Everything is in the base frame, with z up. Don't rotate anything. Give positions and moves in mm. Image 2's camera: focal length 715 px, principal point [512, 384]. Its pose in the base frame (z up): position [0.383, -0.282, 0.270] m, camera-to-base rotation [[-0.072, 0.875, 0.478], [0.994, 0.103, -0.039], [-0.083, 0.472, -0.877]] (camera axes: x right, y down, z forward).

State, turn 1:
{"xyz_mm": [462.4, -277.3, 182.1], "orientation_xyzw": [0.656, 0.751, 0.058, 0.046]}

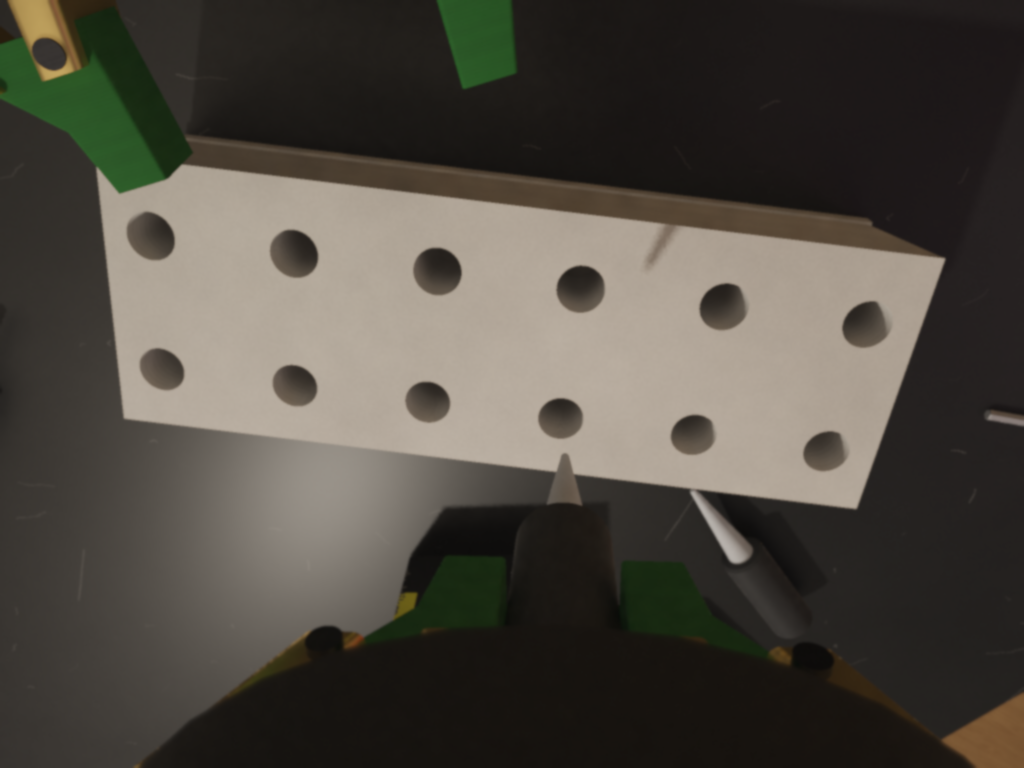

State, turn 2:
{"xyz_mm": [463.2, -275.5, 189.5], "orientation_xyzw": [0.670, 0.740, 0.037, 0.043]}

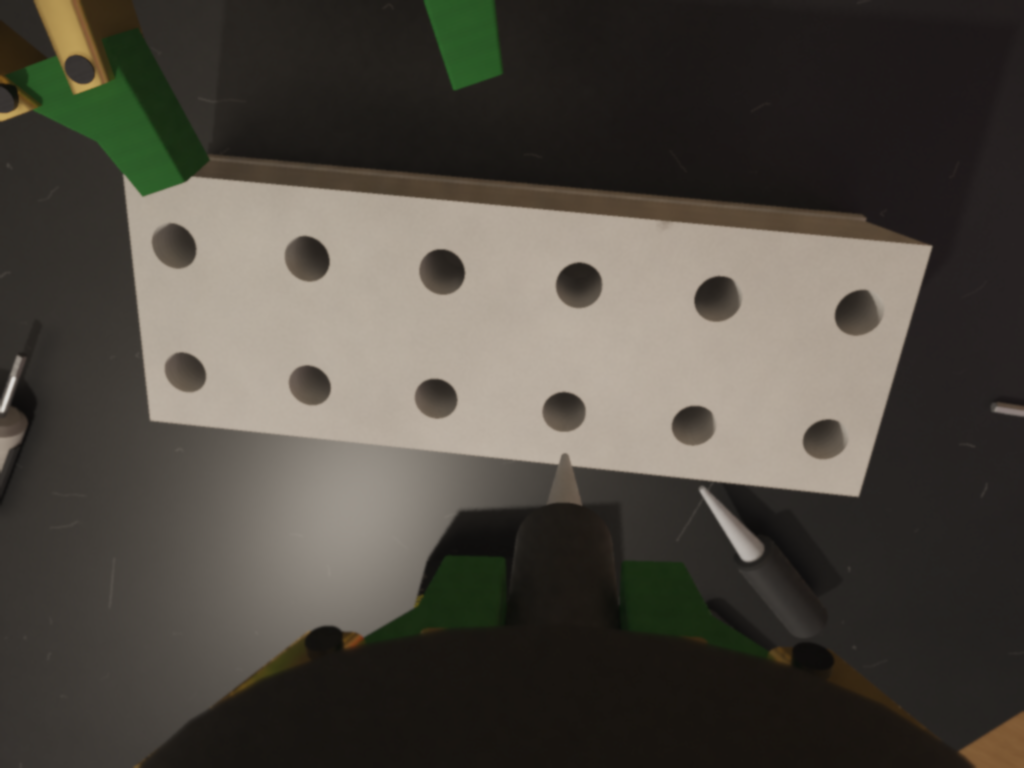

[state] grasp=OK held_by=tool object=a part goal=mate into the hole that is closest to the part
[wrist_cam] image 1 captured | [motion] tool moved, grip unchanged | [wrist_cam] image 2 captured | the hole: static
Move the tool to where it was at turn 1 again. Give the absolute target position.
[462.4, -277.3, 182.1]

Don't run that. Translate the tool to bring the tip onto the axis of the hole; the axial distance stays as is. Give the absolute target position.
[467.7, -275.4, 190.1]

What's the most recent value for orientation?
[0.670, 0.740, 0.037, 0.043]

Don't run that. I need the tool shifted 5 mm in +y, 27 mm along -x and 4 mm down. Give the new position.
[436.2, -270.5, 185.5]
